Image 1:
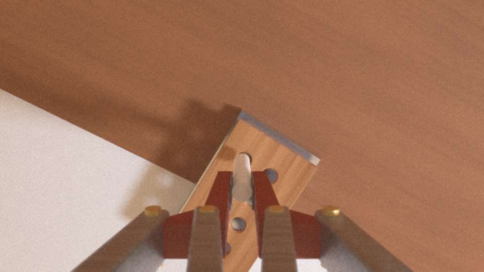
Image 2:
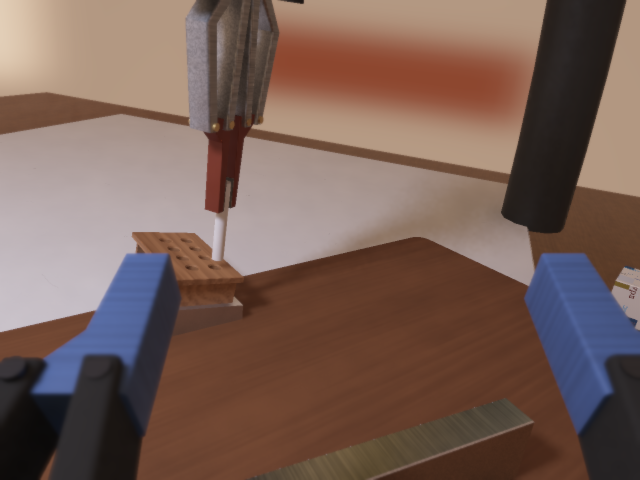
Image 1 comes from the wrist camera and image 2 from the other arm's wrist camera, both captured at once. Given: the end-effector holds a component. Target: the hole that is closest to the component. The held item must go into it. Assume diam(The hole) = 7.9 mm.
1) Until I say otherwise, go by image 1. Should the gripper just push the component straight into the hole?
Not yet. Swing the component's tail end 6 deg to the left and 2 deg toward the top of the picture, pivoting on its tip. Move the component 0.7 mm toward the bottom of the picture. Then guide it straight in.
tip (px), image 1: x=241, y=160
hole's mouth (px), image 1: x=243, y=159
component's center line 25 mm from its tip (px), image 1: x=241, y=173
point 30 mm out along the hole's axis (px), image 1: x=236, y=172
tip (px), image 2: x=217, y=258
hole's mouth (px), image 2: x=215, y=266
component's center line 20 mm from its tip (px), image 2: x=220, y=230
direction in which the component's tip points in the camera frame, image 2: [-0.16, 0.92, 0.37]
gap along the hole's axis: 6.1 mm
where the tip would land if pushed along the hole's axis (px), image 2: x=215, y=267
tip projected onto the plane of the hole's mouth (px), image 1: x=243, y=158

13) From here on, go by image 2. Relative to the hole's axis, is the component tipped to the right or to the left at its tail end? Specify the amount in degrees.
5 deg left

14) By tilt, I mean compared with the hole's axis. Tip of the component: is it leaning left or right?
Right.
